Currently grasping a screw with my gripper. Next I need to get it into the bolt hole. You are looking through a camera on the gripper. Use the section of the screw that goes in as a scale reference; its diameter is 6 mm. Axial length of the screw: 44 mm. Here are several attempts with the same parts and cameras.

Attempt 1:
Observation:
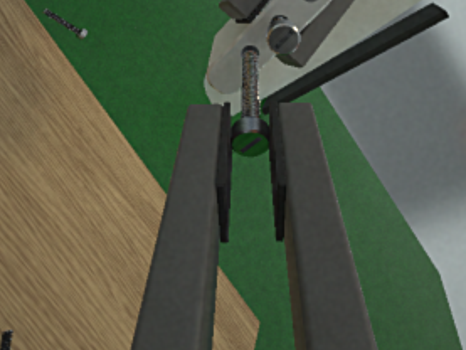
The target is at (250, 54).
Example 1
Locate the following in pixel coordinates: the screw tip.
(250, 56)

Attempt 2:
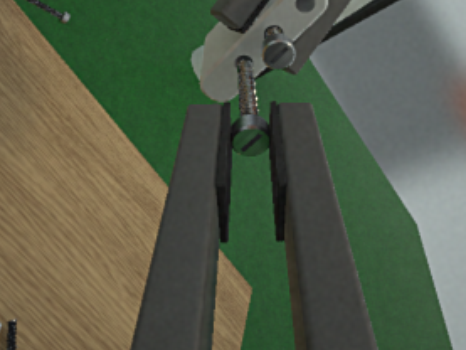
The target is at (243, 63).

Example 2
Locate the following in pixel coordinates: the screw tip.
(245, 65)

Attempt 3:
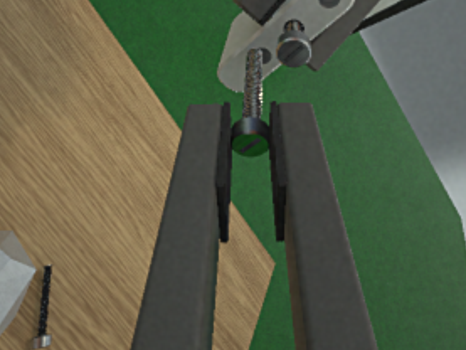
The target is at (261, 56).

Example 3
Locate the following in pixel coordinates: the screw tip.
(254, 53)

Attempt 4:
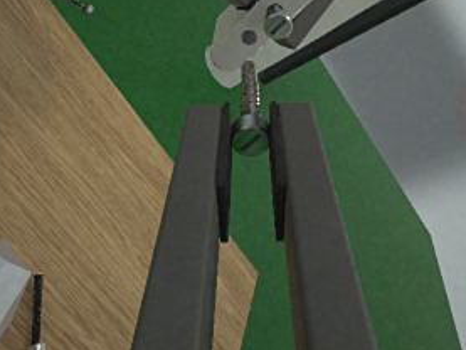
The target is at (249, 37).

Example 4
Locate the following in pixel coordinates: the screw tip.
(249, 66)

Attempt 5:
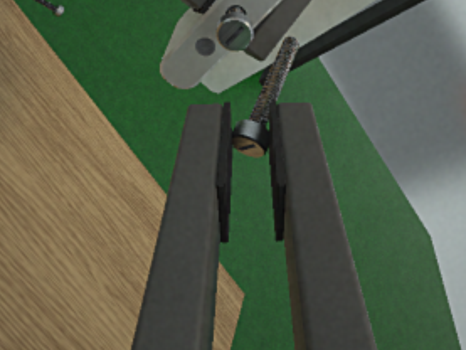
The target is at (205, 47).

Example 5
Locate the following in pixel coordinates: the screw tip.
(291, 41)

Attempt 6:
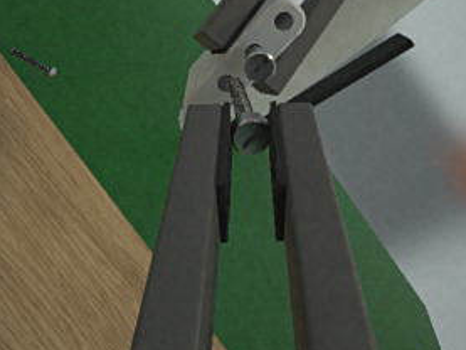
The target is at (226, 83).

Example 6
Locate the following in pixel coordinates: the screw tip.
(235, 84)

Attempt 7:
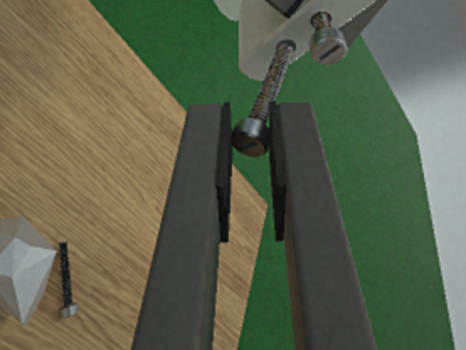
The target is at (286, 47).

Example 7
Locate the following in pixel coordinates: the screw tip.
(285, 49)

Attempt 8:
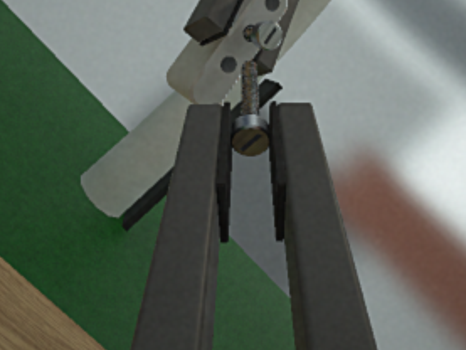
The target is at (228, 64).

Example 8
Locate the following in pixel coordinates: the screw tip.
(249, 66)
